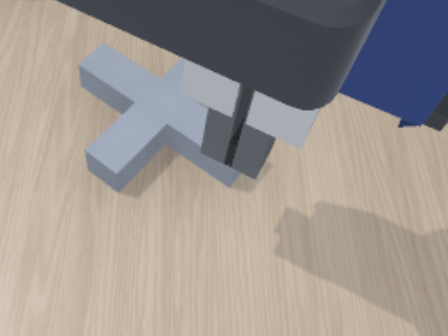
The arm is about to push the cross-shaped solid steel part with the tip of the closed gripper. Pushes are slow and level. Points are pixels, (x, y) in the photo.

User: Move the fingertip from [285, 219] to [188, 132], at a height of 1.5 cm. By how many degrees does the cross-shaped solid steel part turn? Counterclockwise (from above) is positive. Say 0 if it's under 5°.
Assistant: 0
